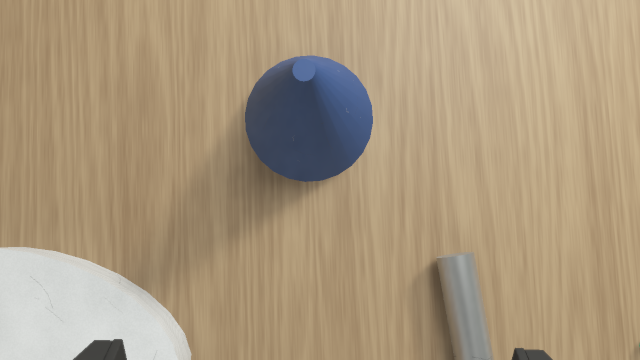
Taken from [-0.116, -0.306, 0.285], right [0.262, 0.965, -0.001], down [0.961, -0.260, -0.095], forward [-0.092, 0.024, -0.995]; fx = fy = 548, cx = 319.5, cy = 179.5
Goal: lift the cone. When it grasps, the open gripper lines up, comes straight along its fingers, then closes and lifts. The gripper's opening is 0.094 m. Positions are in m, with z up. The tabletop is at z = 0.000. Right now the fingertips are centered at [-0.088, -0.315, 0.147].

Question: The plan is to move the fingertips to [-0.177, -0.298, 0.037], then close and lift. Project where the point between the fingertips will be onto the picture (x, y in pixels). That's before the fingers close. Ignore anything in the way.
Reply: [303, 99]

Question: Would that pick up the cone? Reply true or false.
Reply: true

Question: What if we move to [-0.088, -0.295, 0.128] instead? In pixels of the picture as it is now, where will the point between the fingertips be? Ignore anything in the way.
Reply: [385, 321]
